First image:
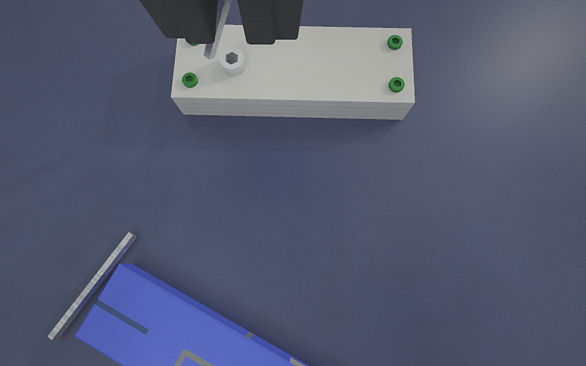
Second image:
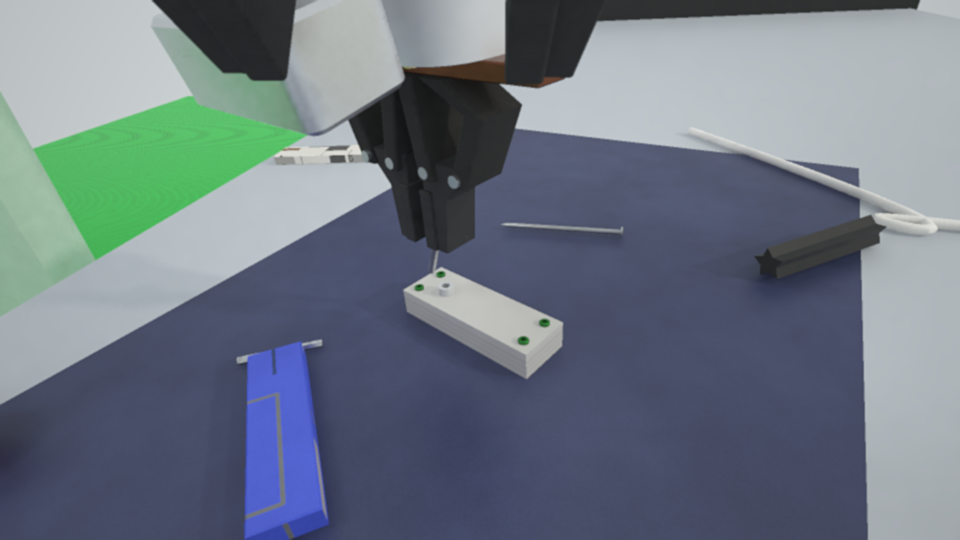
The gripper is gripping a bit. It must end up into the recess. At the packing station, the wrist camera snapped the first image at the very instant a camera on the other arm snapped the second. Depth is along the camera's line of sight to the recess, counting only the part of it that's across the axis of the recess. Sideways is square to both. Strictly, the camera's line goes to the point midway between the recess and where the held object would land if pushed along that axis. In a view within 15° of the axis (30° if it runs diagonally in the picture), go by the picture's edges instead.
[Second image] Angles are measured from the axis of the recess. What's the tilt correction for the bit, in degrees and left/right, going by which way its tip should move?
12° right
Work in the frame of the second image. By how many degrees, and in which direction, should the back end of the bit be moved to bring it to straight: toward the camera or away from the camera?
17°, away from the camera
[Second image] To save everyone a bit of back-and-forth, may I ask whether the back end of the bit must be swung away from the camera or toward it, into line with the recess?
Away
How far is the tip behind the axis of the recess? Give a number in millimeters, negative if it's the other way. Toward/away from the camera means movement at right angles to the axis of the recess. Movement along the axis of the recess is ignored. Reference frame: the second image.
1.1
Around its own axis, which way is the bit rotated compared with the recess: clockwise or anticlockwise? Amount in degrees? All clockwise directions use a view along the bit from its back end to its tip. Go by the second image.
anticlockwise, 1°
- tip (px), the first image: (209, 54)
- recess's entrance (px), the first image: (231, 58)
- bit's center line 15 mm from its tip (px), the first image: (217, 22)
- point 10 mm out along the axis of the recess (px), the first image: (225, 37)
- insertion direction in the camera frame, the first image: [0.01, 0.22, 0.98]
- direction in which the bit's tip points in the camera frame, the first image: [-0.35, 0.17, 0.92]
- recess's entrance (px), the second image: (445, 285)
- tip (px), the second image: (431, 271)
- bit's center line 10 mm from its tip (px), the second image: (433, 256)
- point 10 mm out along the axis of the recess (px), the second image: (443, 267)
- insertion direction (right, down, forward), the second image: [0.06, 0.84, 0.53]
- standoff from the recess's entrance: 8.0 mm
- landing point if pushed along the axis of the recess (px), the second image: (433, 285)
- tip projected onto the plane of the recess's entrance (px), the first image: (215, 69)
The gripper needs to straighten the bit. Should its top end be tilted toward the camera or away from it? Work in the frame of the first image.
away
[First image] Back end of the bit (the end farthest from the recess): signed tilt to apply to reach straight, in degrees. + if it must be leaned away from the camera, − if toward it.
10°
